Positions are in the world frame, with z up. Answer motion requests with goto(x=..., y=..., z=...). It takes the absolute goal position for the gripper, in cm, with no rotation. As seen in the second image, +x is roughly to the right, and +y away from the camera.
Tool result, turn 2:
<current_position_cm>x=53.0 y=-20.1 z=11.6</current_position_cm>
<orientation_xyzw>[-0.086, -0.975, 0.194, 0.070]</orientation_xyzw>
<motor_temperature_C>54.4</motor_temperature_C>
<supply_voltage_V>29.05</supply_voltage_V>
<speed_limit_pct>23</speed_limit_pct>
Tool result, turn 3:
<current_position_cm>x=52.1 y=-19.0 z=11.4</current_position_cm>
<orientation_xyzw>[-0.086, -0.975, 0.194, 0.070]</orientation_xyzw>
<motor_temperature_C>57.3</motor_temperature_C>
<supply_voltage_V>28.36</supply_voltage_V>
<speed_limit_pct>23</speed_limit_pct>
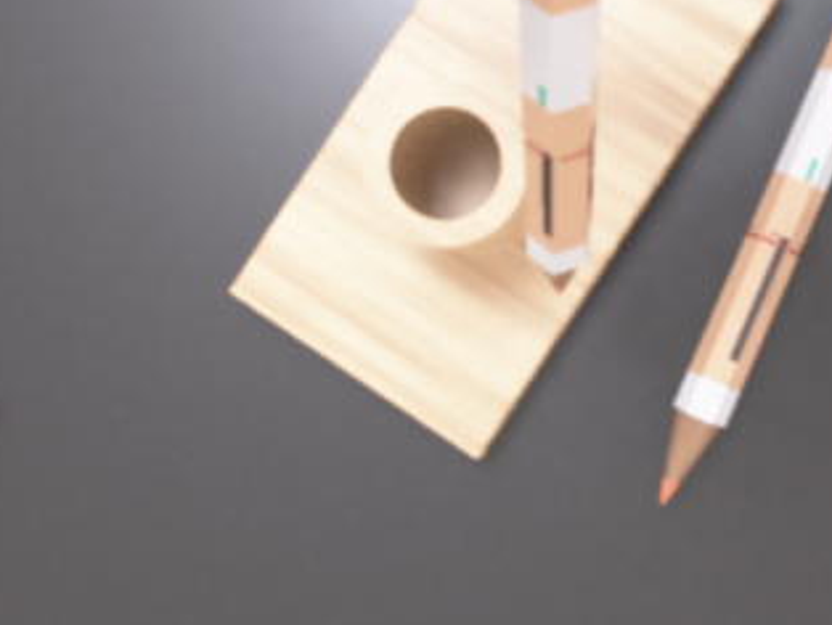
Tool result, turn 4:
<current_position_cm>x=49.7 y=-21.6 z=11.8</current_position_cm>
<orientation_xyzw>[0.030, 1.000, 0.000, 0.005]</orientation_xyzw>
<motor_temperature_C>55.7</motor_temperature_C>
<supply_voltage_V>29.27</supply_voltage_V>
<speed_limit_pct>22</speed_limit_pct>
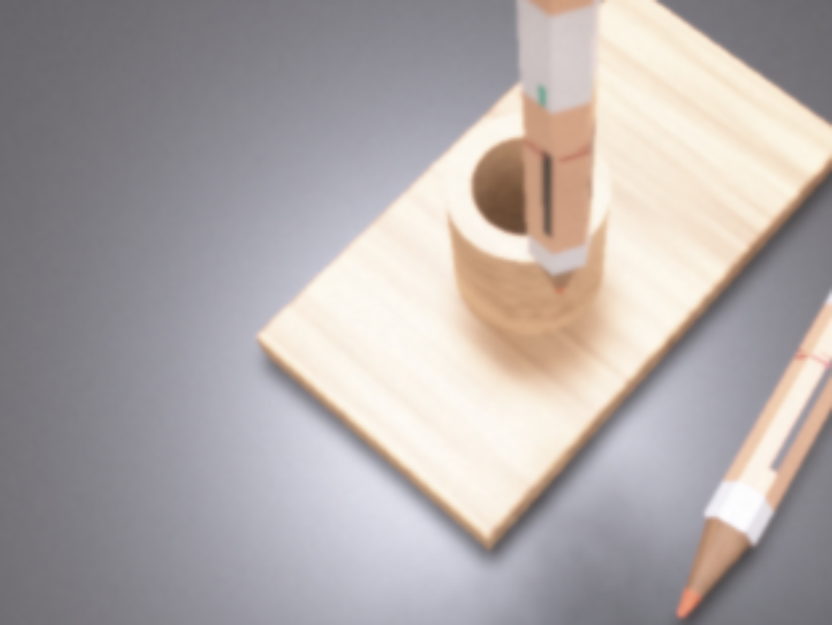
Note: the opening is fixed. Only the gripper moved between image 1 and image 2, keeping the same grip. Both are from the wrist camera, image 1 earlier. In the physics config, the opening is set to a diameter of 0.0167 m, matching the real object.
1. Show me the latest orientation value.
[0.030, 1.000, 0.000, 0.005]
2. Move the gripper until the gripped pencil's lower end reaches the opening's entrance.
goto(x=49.3, y=-19.8, z=11.7)
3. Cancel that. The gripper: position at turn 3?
x=52.1 y=-19.0 z=11.4
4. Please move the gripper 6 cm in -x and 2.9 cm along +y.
goto(x=43.7, y=-18.7, z=11.8)
